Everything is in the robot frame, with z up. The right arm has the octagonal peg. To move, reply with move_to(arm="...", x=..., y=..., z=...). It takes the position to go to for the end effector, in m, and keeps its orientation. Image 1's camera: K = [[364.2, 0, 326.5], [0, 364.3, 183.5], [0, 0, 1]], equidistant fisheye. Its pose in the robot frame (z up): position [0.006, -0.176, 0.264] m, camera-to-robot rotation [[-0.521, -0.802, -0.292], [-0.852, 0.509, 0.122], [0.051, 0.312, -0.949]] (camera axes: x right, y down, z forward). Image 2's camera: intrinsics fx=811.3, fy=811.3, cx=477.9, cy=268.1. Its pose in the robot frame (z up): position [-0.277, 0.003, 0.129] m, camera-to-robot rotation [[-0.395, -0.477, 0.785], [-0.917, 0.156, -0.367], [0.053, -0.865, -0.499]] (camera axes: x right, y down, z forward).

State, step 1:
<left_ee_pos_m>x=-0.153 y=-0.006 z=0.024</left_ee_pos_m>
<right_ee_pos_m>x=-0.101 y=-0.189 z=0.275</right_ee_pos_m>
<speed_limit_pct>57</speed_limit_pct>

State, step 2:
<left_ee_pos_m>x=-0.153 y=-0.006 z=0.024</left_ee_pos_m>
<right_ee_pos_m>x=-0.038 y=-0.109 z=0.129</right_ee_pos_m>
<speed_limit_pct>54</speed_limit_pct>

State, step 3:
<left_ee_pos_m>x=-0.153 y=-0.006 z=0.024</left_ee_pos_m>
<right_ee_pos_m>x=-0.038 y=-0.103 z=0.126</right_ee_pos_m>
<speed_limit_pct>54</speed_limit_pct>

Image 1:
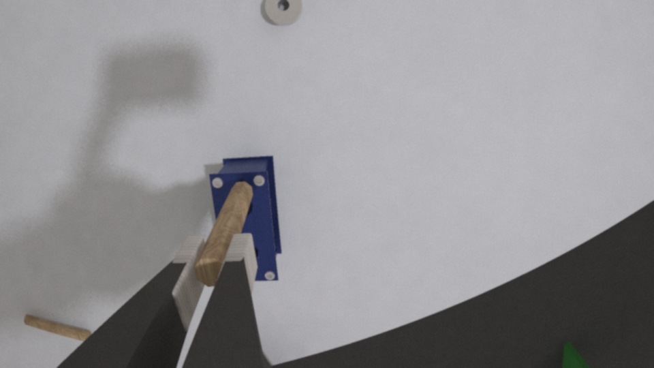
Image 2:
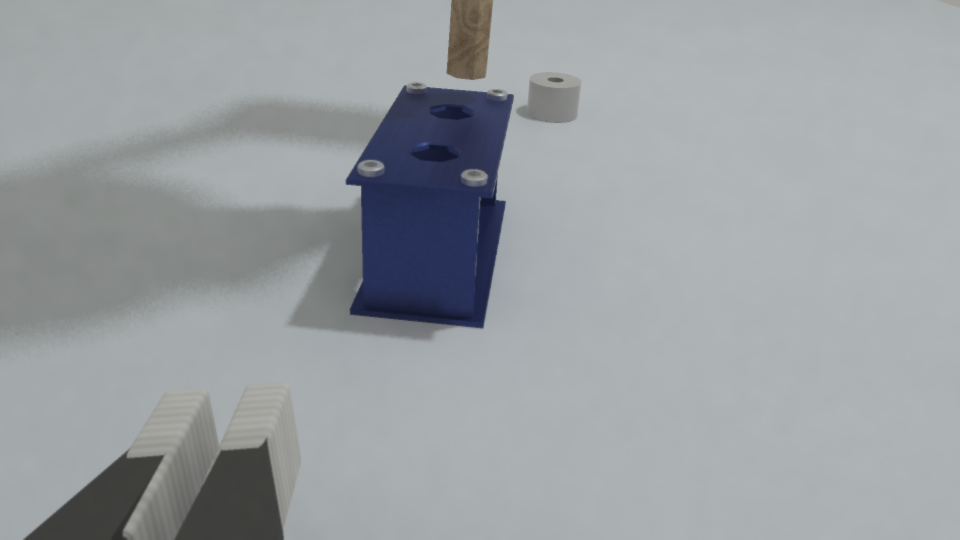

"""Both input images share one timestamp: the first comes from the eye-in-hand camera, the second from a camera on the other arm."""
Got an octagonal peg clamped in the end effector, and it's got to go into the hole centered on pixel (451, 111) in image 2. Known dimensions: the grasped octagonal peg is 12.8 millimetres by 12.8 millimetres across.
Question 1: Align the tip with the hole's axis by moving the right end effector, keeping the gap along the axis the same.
move_to(arm="right", x=-0.049, y=-0.094, z=0.126)

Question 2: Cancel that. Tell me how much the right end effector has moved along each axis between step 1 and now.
x=0.063 y=0.086 z=-0.149
